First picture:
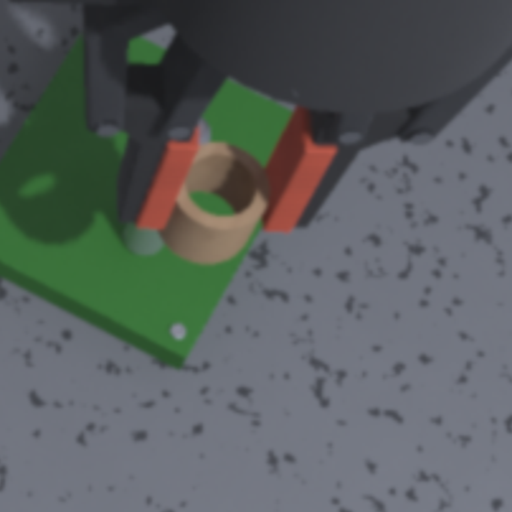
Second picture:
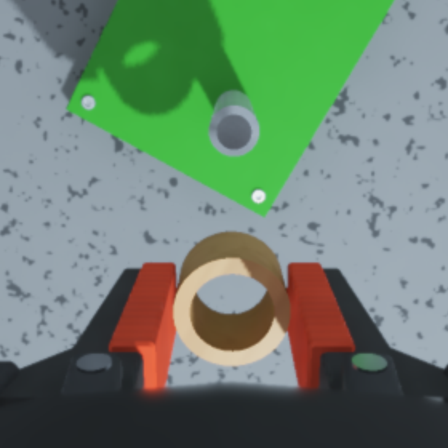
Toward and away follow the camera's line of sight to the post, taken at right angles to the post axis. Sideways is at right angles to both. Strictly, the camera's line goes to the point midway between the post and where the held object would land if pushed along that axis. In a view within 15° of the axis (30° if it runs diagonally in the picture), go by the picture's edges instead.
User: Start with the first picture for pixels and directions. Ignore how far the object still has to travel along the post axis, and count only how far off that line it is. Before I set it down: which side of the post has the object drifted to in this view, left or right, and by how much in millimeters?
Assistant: Right, 11.8 millimeters

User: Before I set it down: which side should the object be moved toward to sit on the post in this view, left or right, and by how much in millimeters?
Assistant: Left, 11.8 millimeters

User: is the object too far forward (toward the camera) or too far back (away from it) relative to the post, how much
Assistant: too far forward, 28.8 mm
